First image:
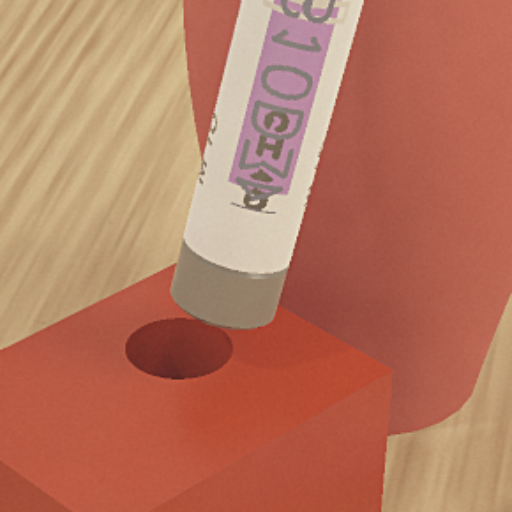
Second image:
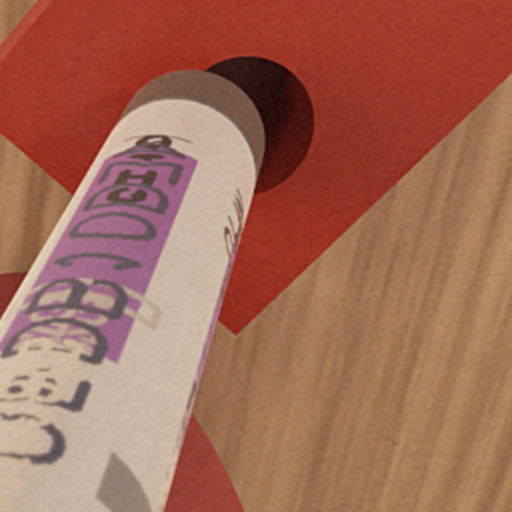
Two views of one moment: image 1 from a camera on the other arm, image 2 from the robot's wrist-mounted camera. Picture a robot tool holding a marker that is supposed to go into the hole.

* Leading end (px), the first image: [221, 306]
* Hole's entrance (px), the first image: [179, 348]
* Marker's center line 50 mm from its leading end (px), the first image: [298, 15]
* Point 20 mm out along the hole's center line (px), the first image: [178, 246]
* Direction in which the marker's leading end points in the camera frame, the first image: [-0.22, 0.81, 0.55]
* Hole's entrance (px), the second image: [243, 128]
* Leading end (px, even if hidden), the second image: [192, 138]
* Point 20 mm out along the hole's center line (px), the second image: [261, 169]
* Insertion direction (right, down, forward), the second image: [0.04, -0.44, 0.90]
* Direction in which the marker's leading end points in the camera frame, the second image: [0.25, -0.55, 0.80]
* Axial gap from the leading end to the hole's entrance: 9.3 mm
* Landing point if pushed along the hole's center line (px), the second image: [188, 120]
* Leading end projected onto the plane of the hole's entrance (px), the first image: [220, 353]
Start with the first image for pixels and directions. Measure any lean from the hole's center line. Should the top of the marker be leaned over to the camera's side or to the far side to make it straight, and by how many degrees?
To the camera's side, 7 degrees.
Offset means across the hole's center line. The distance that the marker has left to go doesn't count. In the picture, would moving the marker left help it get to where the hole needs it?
Yes
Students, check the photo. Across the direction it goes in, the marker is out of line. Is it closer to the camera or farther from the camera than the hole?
Closer
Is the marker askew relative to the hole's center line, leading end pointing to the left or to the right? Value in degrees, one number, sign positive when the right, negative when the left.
-13
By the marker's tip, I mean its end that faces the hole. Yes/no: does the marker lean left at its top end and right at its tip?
no
